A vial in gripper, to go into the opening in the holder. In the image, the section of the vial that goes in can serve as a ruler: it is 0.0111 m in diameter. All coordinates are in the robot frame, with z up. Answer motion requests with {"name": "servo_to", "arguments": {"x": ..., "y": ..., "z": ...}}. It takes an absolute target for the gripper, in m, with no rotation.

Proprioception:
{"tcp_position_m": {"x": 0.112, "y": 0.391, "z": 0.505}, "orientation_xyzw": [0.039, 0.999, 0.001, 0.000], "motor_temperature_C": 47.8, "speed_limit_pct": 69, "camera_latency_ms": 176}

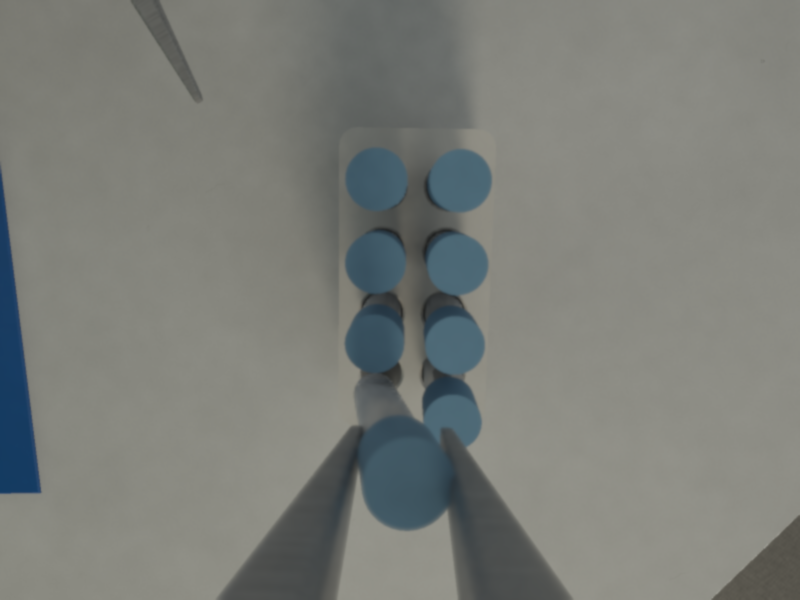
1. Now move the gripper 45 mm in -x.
{"name": "servo_to", "arguments": {"x": 0.067, "y": 0.391, "z": 0.505}}
